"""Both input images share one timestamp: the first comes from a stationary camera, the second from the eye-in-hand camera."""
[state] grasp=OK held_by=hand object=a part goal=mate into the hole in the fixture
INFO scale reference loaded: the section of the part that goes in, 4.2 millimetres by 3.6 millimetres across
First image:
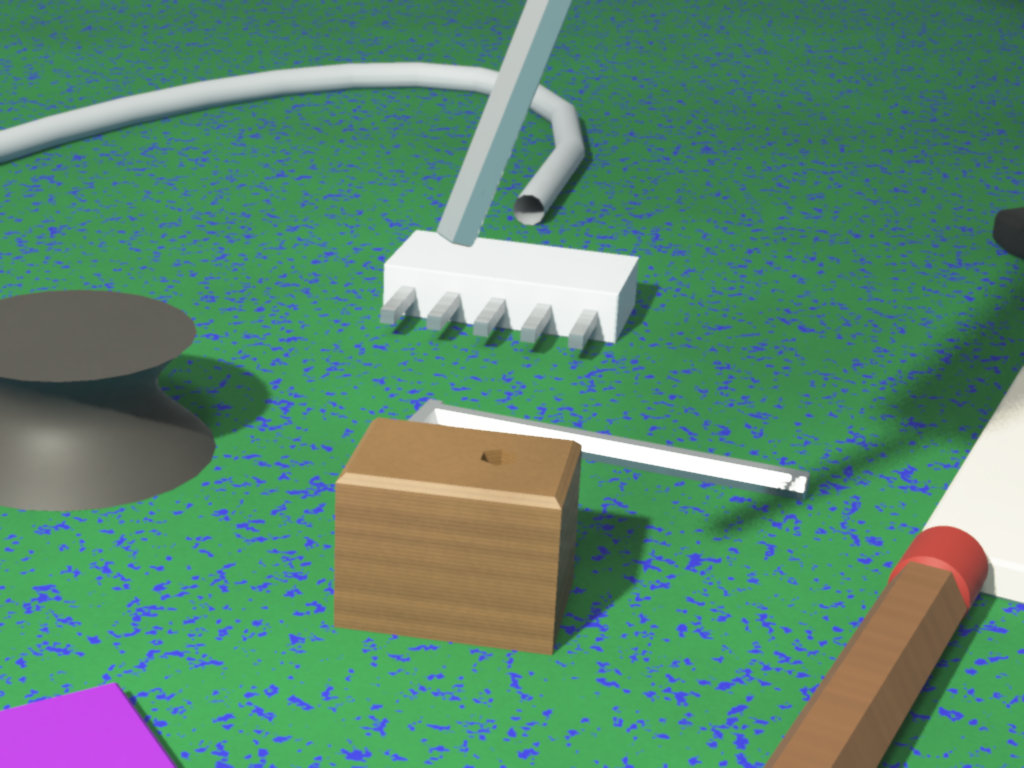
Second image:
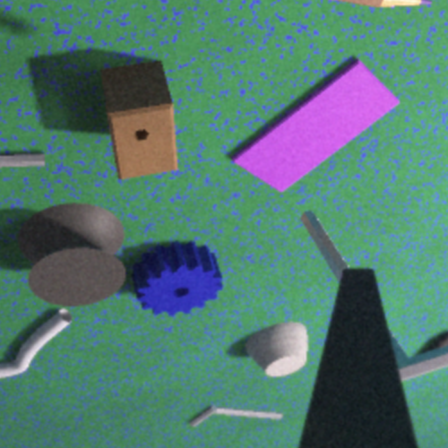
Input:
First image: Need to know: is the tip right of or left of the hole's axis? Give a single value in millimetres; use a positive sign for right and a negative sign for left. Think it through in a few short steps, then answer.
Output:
Tip at (455, 238), hole at (498, 457)
Gap along the axis ≈ 39.1 mm
Pushed straight in, it lands at (441, 603)
Its miss has a component of 50.2 px left
Scale that way ≈ 9.03 px/mm
Offset = 50.2 / 9.03 = 5.6 mm
So: -5.6

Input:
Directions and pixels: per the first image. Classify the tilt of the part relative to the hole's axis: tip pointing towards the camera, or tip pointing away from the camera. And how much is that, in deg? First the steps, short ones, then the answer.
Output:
If it were straight, the part would be seen about 72° from end-on
It's seen about 70° from end-on
Its back end leans 72 - 70 = 2° towards the camera, so its tip points away from the camera
So: Away, 2°

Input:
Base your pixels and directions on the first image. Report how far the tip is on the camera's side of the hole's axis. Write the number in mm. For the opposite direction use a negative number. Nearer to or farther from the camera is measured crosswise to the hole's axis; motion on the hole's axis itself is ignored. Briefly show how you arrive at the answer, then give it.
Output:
The first image: tip at (455, 238), hole at (498, 457)
The second image: tip at (307, 216), hole at (141, 135)
Let g be the gap along the axis, d the offset away from the first image's camera, and s the offset to the right in the first image
s ≈ -5.6 mm
In the first image it looks 20.3 mm out along the axis: 0.9 g + 0.43 d + 0.01 s = 20.3
In the second image it looks 35.8 mm across the axis (right is positive): -1.0 d - 0.1 s = 35.8
Solving: g = 39.5 mm, d = -35.2 mm
So: 35.2

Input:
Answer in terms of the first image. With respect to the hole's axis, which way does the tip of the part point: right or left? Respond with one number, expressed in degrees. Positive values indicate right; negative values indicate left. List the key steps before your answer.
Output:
Tip at (455, 238)
20 mm back along its center line: (533, 41)
If it were straight, that would be at (463, 25)
The difference has a component of 70.9 px right
At about 11.2 px/mm, that's 70.9 / 11.2 = 6.3 mm
Its back end leans asin(6.3 / 20) = 18° that way, so its tip points left
So: -18

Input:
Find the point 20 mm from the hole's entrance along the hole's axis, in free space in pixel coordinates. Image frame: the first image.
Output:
(506, 300)

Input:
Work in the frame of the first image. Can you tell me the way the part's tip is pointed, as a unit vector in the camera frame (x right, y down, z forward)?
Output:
[-0.36, 0.84, 0.40]

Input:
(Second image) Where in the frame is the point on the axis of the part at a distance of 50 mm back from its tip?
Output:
(389, 345)

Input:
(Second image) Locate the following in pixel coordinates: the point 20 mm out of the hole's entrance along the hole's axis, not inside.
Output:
(153, 188)

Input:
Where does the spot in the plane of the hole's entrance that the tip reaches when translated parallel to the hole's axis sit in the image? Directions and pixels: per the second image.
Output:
(263, 113)
